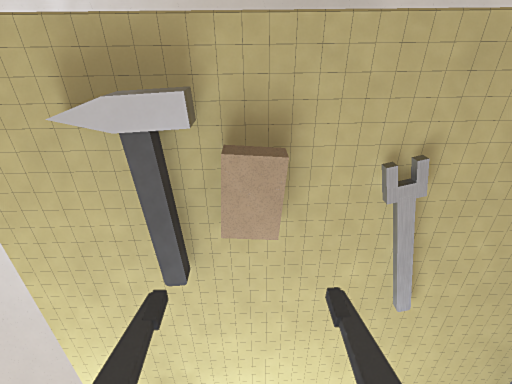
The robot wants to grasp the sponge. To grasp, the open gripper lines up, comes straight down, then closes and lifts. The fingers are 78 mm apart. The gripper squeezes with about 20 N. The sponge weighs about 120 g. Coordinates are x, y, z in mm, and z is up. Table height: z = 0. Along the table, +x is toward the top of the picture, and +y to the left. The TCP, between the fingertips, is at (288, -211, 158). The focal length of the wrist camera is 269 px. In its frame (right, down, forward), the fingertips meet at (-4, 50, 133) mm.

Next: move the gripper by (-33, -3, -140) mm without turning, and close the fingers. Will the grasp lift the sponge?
Yes.

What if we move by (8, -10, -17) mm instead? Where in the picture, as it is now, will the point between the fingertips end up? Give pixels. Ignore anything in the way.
(266, 256)

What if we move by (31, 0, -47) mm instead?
(246, 192)

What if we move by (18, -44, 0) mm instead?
(340, 263)

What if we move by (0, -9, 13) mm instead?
(266, 316)
